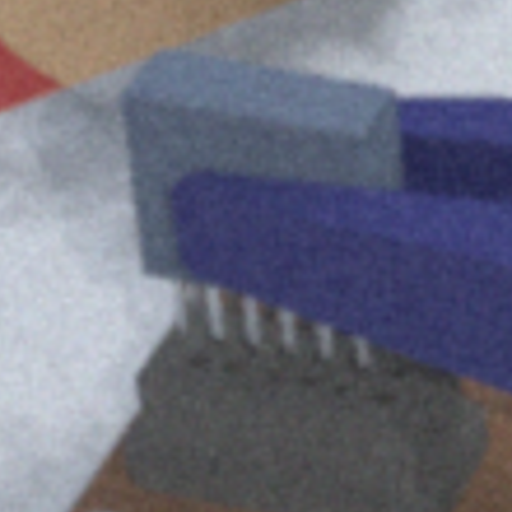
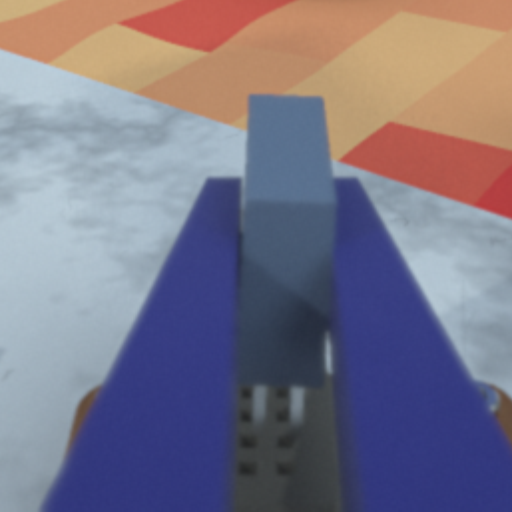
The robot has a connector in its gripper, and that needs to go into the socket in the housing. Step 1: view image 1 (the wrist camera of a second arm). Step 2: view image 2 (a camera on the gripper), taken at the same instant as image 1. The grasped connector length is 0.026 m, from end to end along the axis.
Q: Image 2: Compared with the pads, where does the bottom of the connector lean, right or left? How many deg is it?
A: Left, 3 deg
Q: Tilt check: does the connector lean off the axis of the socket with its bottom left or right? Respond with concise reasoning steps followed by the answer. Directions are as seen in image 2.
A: Bottom at (275, 372)
20 mm back along its center line: (285, 195)
If it were straight, that would be at (276, 194)
The difference has a component of 9.2 px right
At about 10.22 px/mm, that's 9.2 / 10.22 = 0.9 mm
Its upper end leans asin(0.9 / 20) = 3° that way, so its bottom points left
Final answer: Left
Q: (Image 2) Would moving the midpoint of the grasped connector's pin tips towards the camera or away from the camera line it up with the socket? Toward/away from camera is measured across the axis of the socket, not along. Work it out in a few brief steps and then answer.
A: Image 2: bottom at (275, 372), socket at (267, 403)
Image 1: bottom at (283, 334), socket at (297, 364)
Let g be the gap along the axis, d the offset away from image 2's camera, and s the offset to the right in image 2
s ≈ 0.8 mm
In image 2 it looks 2.9 mm out along the axis: 0.78 g + 0.62 d = 2.9
In image 1 it looks -0.9 mm across the axis (right is positive): -0.89 d + 0.46 s = -0.9
Solving: g = 2.6 mm, d = 1.4 mm
Final answer: Towards
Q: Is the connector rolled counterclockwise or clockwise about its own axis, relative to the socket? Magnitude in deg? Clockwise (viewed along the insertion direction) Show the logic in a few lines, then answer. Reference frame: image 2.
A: Across its bottom, its midline runs from (253, 371) to (297, 373)
Matched to the socket, that would run from (253, 371) to (297, 373)
So it's rolled about 0°
Final answer: 0 deg
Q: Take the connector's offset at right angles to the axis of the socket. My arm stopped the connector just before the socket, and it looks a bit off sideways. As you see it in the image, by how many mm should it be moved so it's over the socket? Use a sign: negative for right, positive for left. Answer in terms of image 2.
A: +0.8 mm
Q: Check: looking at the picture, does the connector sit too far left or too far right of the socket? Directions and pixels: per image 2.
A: Too far right
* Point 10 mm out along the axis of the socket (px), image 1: (285, 276)
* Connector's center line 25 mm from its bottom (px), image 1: (258, 97)
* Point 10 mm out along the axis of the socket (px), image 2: (267, 316)
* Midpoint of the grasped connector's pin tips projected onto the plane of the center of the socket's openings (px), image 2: (275, 393)
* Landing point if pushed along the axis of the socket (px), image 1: (286, 356)
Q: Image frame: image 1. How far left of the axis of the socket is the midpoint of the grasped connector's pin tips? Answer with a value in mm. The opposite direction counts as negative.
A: 0.9
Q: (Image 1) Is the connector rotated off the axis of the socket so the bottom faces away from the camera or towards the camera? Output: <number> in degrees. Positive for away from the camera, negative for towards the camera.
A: -2
